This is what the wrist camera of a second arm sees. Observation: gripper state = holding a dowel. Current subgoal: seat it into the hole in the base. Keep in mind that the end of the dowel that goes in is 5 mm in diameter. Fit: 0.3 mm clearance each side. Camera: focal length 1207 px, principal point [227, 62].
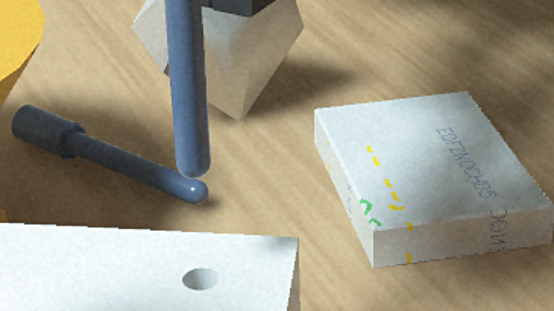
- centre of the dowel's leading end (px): [194, 176]
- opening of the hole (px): [200, 278]
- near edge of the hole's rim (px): [201, 290]
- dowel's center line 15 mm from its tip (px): [188, 82]
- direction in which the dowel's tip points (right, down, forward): [0.04, 0.90, 0.44]
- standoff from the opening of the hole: 17.2 mm
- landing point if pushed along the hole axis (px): [200, 274]
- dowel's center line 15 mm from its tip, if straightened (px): [188, 82]
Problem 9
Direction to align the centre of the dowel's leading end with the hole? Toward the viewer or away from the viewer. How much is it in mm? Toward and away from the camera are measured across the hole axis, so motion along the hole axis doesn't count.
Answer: toward, 1.0 mm
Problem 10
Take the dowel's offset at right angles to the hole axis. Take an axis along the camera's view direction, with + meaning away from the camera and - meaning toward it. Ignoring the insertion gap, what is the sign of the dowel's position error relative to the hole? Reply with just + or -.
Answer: +
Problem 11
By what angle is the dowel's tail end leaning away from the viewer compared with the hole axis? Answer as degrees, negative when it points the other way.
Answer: 0
